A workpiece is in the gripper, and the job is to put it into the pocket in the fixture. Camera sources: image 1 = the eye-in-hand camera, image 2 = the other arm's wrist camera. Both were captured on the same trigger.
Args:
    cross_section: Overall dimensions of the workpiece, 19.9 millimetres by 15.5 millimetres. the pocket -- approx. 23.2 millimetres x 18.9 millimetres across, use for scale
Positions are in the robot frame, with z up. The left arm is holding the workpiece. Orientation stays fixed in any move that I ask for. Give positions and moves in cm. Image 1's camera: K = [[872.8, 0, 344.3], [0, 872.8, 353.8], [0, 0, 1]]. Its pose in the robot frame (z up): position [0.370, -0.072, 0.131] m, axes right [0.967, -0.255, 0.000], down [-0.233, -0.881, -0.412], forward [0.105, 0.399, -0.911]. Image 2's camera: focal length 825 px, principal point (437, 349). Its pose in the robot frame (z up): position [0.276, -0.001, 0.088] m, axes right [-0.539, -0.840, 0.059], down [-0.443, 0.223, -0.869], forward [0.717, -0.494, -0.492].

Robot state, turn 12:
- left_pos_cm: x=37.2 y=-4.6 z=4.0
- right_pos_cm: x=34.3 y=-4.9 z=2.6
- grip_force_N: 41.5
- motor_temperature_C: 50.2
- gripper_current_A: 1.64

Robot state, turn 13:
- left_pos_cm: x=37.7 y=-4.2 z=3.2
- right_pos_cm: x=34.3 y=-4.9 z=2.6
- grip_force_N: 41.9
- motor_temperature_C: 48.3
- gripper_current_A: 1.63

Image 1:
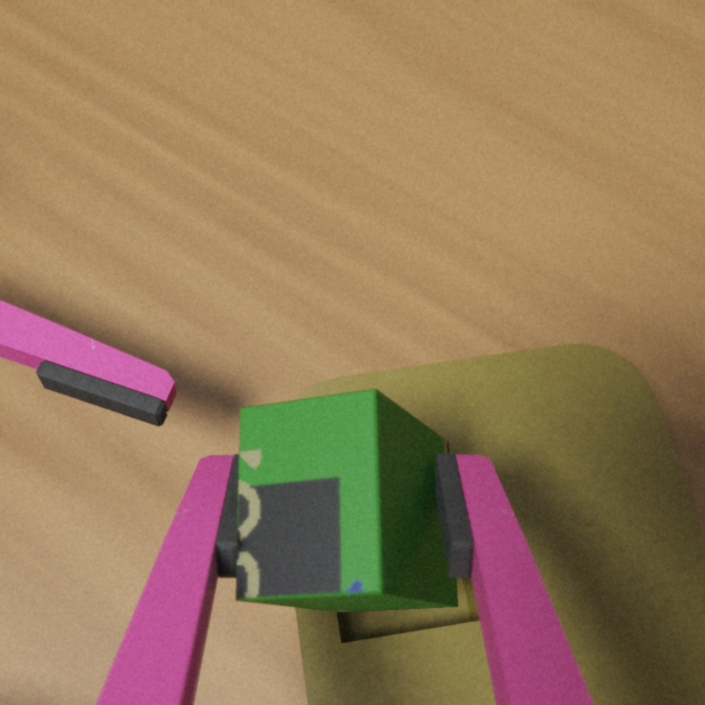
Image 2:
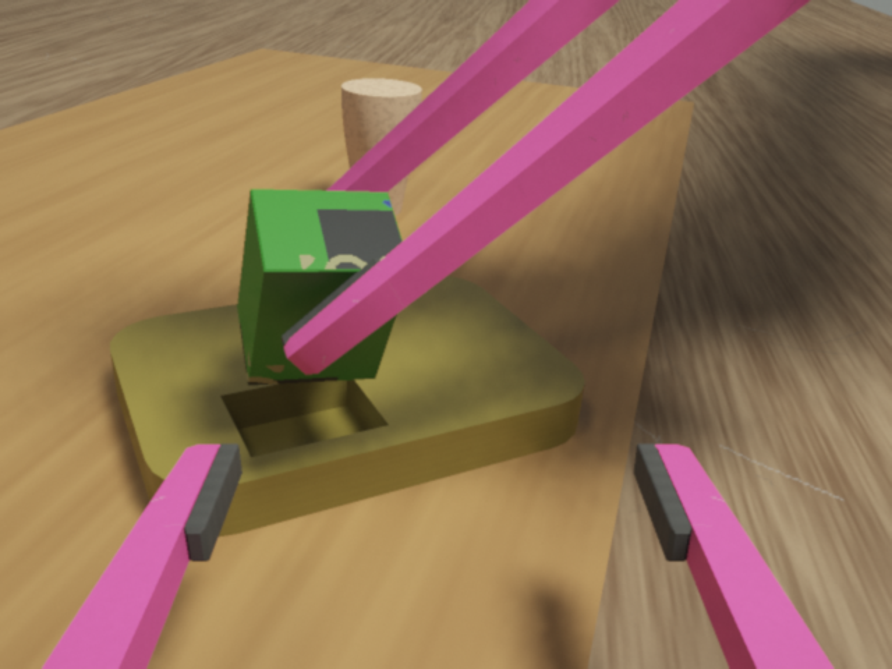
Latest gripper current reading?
1.63 A

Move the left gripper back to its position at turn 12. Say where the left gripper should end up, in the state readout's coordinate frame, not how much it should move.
x=37.2 y=-4.6 z=4.0
